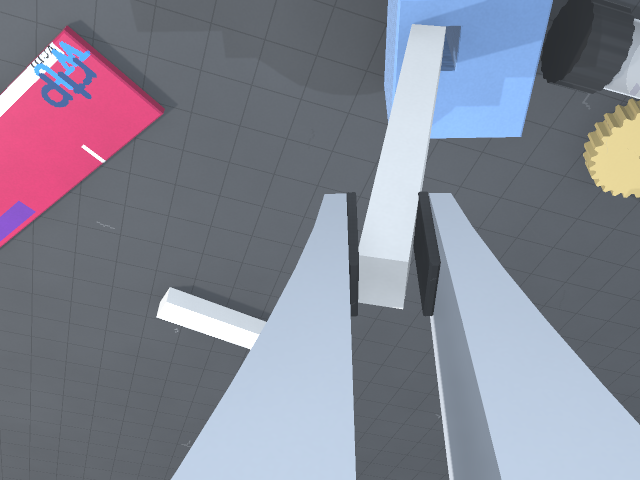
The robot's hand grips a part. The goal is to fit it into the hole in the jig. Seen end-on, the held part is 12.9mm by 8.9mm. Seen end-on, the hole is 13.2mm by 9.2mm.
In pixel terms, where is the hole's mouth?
x=441, y=49
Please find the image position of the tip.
x=426, y=47
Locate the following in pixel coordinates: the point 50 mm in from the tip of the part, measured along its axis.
x=404, y=162
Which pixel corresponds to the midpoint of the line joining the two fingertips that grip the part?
x=385, y=218
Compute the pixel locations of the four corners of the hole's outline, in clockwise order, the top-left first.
x=426, y=27, x=461, y=26, x=455, y=71, x=422, y=71
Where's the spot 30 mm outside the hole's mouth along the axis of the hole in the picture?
x=456, y=112
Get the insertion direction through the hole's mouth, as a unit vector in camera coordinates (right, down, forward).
[0.01, -0.71, 0.71]
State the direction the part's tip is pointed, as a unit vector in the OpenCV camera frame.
[0.21, -0.70, 0.68]
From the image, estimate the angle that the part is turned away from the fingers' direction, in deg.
12°
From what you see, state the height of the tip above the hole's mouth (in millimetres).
1 mm
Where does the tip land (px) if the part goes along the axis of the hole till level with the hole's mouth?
x=426, y=45
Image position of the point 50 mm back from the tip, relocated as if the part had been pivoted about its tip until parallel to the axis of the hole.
x=451, y=163
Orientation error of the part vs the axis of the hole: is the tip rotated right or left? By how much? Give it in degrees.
right, 11°
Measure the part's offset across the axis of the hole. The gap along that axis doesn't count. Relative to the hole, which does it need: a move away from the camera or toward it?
away
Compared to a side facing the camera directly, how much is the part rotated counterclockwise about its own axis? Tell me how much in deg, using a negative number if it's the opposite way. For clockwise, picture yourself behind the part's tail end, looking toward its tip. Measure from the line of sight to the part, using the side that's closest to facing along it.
5
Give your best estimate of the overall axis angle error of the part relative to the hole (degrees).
11°
